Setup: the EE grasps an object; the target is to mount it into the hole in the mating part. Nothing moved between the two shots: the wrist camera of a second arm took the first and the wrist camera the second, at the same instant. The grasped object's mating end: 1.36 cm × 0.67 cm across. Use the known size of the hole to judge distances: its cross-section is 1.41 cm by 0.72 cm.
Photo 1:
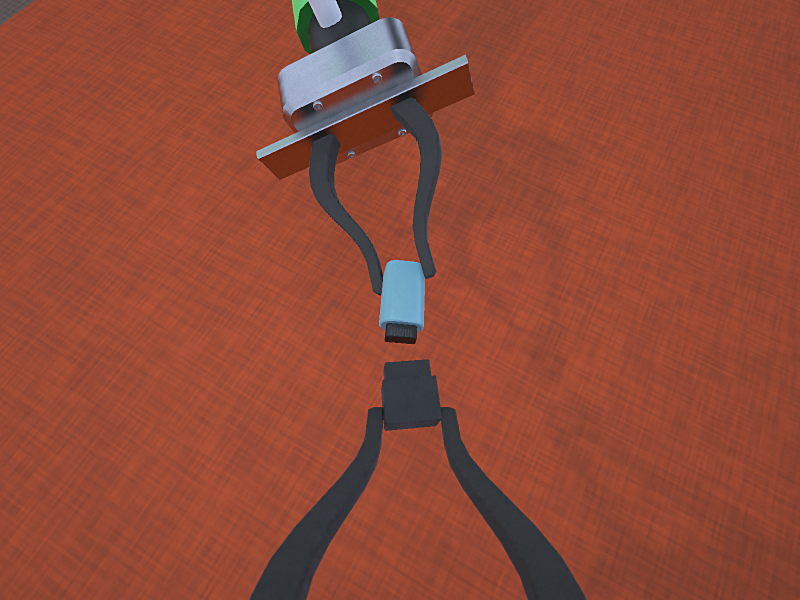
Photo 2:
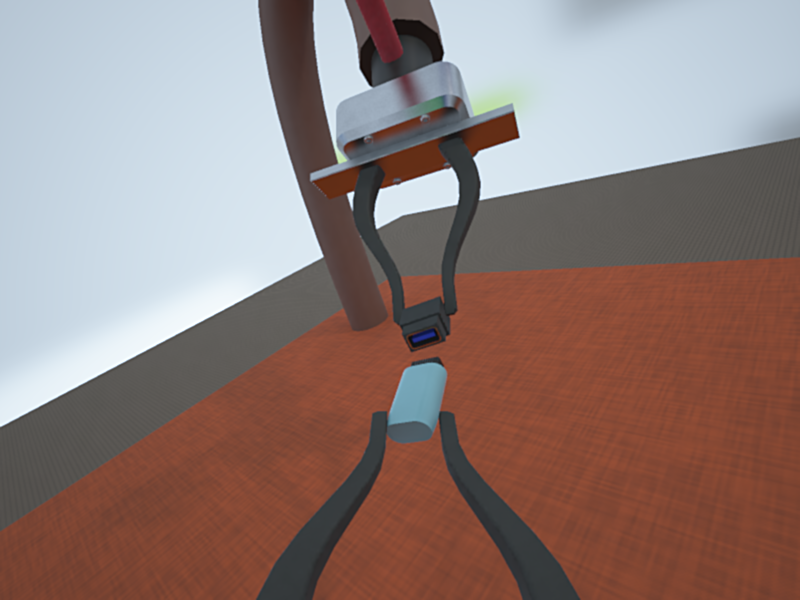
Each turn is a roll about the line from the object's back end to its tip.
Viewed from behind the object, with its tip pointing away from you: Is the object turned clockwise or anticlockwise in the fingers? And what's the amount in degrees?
25.5° anticlockwise
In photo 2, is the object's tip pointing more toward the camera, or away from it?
away
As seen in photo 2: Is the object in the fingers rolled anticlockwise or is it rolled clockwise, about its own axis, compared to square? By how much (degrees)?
25.5° anticlockwise
